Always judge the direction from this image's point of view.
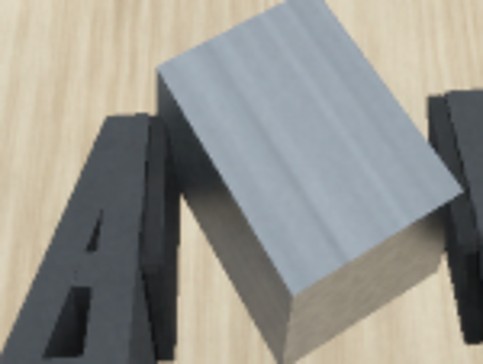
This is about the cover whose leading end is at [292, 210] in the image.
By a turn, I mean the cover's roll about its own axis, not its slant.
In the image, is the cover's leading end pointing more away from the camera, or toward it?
Away
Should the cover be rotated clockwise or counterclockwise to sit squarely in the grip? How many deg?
Clockwise, 29°
